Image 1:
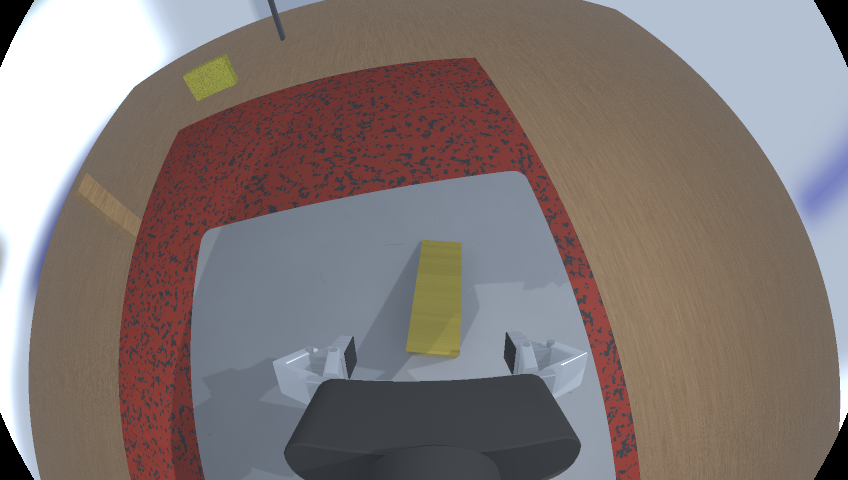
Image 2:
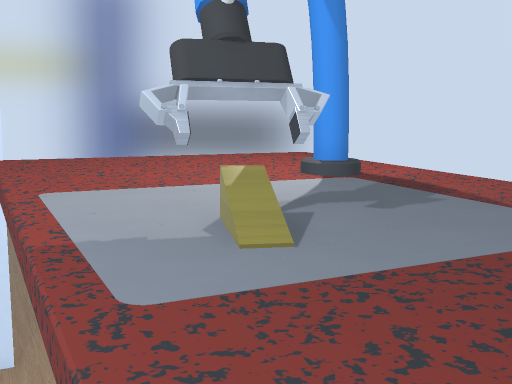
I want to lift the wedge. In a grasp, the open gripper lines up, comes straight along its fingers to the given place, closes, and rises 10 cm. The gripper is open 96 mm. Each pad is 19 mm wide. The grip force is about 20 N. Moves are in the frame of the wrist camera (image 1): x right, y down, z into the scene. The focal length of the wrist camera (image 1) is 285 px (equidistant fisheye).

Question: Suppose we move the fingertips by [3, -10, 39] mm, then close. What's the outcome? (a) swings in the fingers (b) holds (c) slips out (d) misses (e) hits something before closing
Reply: b

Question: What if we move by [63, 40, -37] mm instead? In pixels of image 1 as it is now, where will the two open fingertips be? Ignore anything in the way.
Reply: [457, 435] and [605, 409]

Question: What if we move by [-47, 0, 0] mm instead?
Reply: [290, 343] and [432, 347]
